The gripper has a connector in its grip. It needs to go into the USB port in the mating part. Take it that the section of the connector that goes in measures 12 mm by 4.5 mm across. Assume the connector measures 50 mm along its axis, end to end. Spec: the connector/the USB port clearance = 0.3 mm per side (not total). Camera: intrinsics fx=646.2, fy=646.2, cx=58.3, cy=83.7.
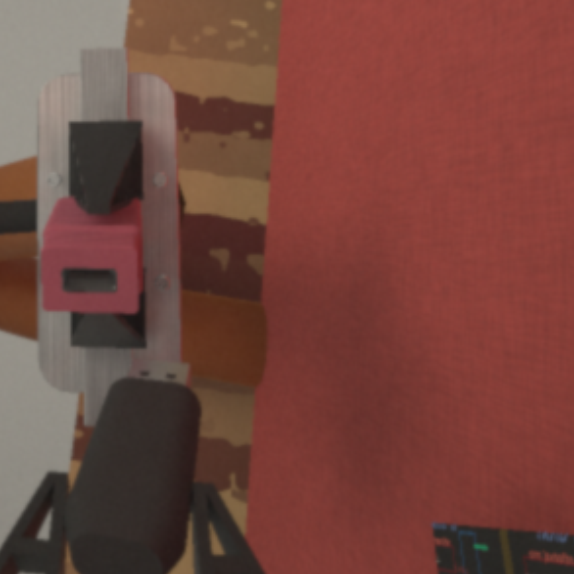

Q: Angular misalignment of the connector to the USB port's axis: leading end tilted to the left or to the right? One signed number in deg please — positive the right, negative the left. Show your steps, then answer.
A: Leading end at (161, 370)
30 mm back along its center line: (138, 465)
If it were straight, that would be at (169, 466)
The difference has a component of 31.0 px to the left
At about 6.2 px/mm, that's 31.0 / 6.2 = 5.0 mm
Its rear end leans asin(5.0 / 30) = 10° that way, so its leading end points to the right
Final answer: 10

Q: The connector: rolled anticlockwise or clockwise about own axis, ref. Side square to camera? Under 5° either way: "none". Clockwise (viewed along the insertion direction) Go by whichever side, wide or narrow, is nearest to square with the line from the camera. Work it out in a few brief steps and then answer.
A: Across its leading end, its midline runs from (133, 368) to (190, 373)
Square to the camera, that would run from (133, 361) to (190, 380)
So it's rolled about 15° anticlockwise
Final answer: anticlockwise

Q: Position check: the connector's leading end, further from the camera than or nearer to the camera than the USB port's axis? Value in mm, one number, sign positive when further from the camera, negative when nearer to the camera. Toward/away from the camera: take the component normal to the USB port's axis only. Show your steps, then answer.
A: Leading end at (161, 370), USB port at (89, 280)
Gap along the axis ≈ 23.2 mm
Pushed straight in, it lands at (157, 321)
Its miss has a component of 36.3 px further from the camera
Scale that way ≈ 3.95 px/mm
Offset = 36.3 / 3.95 = 9.2 mm
Final answer: 9.2

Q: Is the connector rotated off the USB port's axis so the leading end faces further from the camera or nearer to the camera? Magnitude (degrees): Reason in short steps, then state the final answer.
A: If it were straight, the connector would be seen about 28° from end-on
It's seen about 30° from end-on
Its rear end leans 30 - 28 = 2° further from the camera, so its leading end points nearer to the camera
Final answer: 2° nearer
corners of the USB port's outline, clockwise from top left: (63, 269), (114, 270), (115, 290), (63, 290)
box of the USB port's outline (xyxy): [63, 269, 115, 290]
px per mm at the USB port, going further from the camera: 3.9
